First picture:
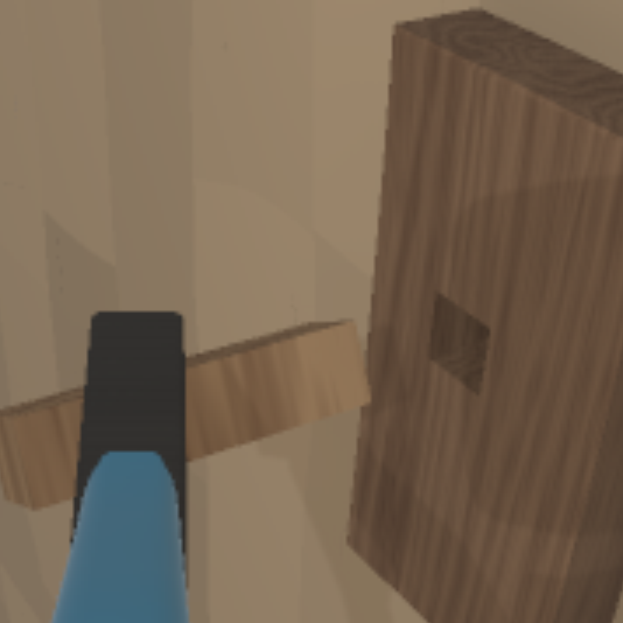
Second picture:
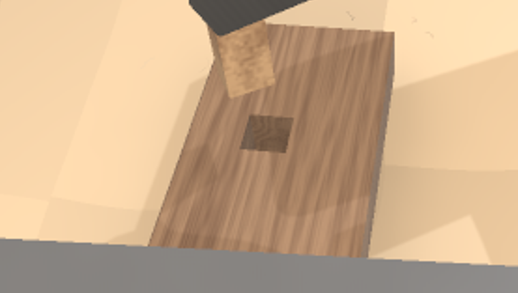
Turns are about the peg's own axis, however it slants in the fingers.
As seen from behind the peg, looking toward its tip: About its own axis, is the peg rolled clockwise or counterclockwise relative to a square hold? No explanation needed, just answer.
counterclockwise
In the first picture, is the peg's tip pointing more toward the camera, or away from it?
away
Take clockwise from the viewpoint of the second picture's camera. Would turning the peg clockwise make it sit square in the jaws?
yes
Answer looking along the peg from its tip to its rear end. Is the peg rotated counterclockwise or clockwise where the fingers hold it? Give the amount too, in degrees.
clockwise, 31°
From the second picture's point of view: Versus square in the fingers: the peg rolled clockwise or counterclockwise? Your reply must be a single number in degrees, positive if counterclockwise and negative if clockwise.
31
